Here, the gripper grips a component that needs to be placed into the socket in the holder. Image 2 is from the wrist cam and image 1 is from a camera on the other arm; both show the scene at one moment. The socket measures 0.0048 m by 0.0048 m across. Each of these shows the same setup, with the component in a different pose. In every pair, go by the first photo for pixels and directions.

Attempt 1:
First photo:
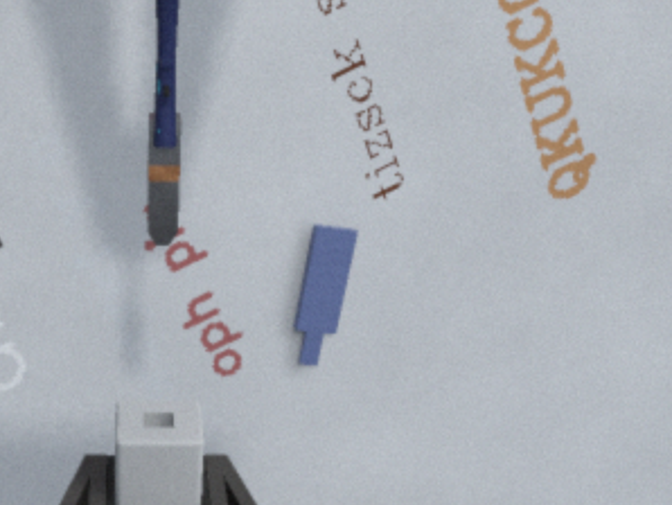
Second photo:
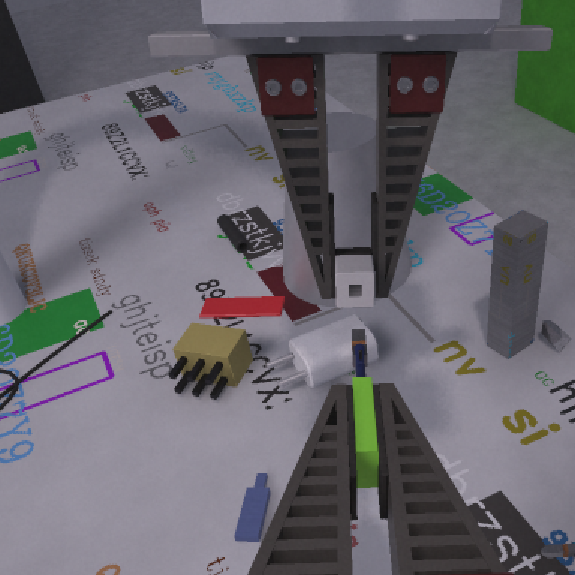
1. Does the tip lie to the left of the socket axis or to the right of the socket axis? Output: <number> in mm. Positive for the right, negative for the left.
0

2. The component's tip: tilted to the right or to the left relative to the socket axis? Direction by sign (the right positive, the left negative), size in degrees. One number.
0.0

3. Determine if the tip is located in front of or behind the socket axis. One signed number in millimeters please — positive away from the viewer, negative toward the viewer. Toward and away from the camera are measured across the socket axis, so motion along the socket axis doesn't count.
0

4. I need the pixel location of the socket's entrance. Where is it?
(158, 420)

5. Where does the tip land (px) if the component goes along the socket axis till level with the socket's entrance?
(158, 420)

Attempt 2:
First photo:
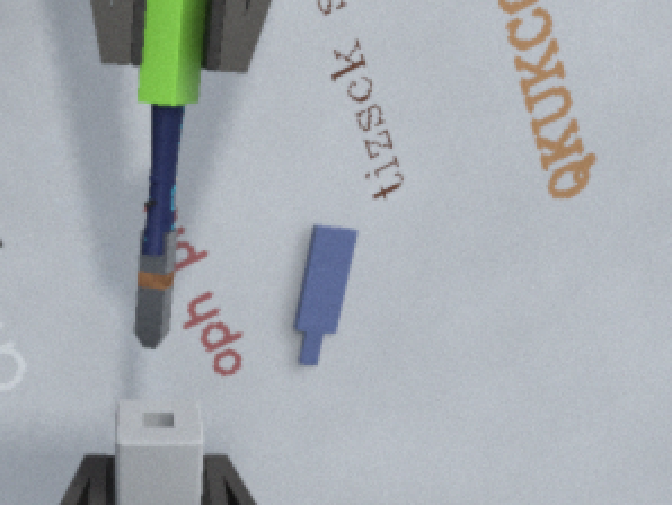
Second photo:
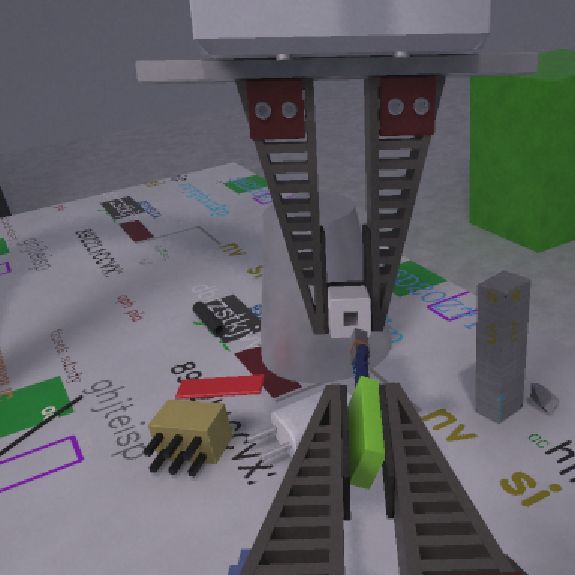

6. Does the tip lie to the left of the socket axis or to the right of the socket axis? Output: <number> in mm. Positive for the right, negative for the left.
-1

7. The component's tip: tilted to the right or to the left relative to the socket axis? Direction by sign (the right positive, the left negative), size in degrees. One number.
-3.2

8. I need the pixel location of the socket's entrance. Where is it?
(158, 420)

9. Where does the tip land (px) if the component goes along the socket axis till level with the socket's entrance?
(149, 419)

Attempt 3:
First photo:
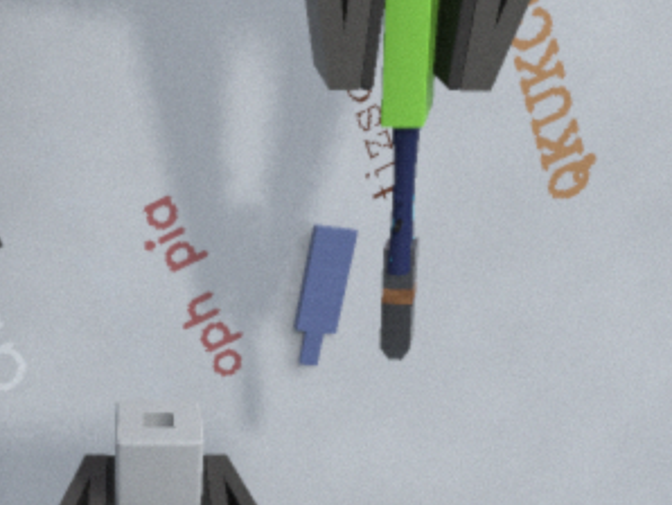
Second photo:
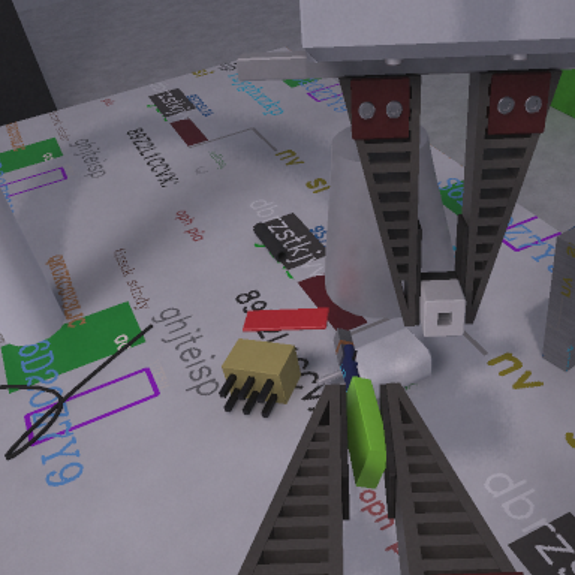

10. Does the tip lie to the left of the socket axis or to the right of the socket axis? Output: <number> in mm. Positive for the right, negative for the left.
35

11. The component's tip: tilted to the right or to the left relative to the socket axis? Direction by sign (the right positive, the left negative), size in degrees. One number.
6.0

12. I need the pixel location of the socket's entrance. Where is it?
(158, 420)

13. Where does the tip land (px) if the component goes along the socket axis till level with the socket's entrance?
(382, 434)

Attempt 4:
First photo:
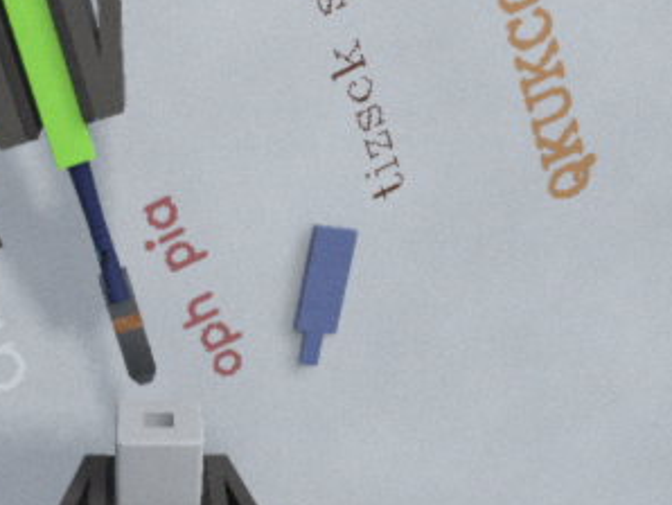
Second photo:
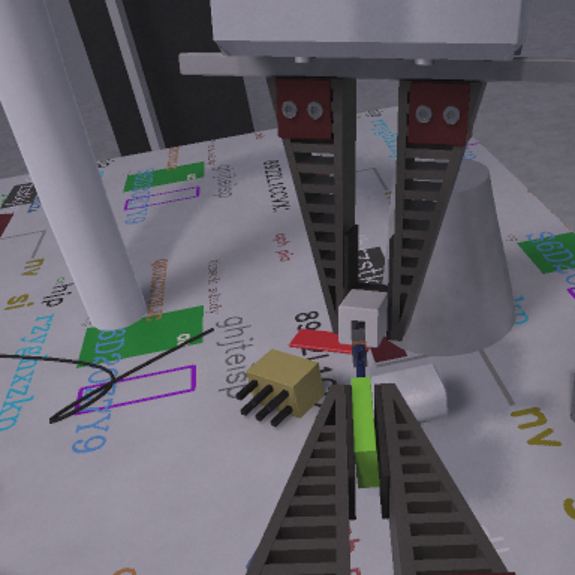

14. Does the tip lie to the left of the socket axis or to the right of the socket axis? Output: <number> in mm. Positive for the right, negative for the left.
-2

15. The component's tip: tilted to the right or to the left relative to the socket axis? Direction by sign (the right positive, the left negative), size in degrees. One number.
16.7

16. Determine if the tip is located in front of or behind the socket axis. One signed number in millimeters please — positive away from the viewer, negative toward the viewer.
-3

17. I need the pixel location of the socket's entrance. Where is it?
(158, 420)

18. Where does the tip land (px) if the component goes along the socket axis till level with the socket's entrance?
(145, 427)

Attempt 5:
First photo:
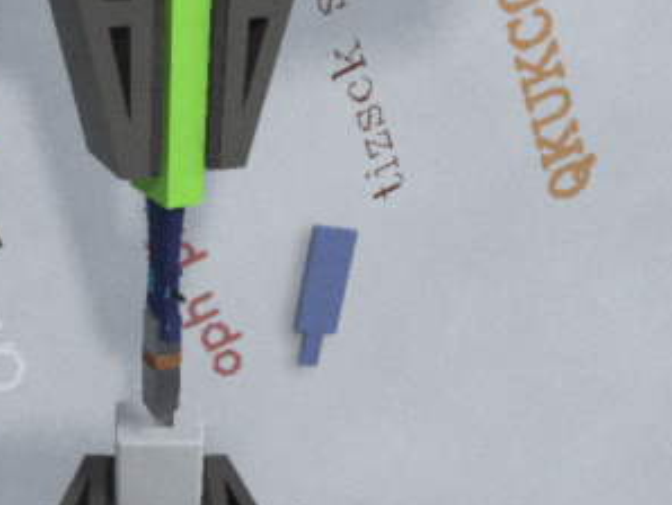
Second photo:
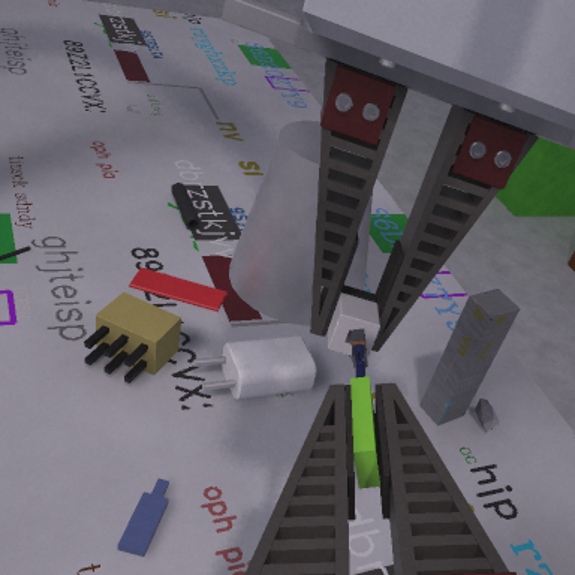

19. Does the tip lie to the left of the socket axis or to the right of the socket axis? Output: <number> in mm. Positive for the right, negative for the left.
0

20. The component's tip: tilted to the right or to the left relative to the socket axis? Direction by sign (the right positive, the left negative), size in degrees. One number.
0.0

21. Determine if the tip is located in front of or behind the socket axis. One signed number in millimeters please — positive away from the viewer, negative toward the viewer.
-4

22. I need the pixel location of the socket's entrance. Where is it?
(158, 420)

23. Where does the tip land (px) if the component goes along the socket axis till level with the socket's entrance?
(159, 433)

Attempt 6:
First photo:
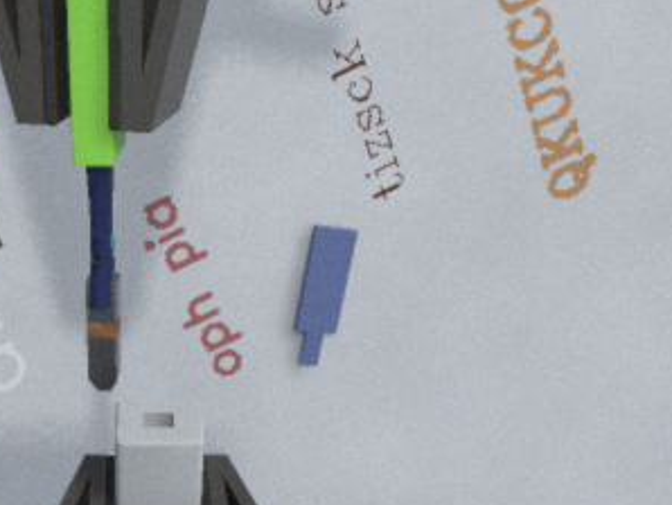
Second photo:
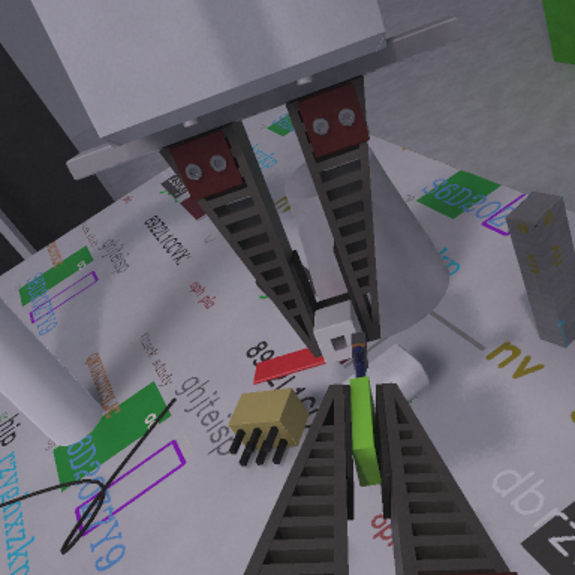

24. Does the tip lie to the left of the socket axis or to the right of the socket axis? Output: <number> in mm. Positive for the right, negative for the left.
-8

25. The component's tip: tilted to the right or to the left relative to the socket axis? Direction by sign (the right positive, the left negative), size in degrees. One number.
0.4

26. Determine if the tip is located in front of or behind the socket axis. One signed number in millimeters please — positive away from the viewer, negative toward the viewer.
-5

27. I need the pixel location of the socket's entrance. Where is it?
(158, 420)

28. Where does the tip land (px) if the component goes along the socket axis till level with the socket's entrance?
(105, 437)
